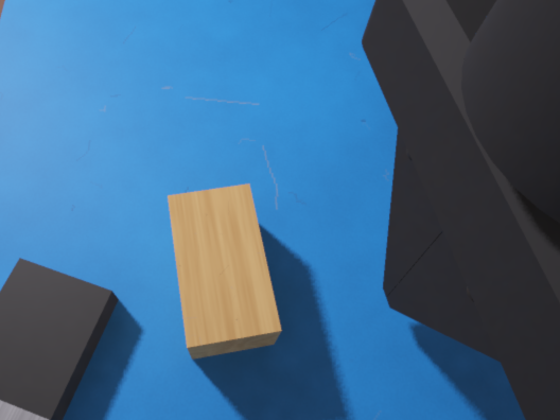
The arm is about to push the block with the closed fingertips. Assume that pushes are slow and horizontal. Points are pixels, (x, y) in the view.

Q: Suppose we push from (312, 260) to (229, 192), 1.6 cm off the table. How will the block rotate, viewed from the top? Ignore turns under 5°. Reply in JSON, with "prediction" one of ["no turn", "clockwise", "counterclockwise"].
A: {"prediction": "counterclockwise"}
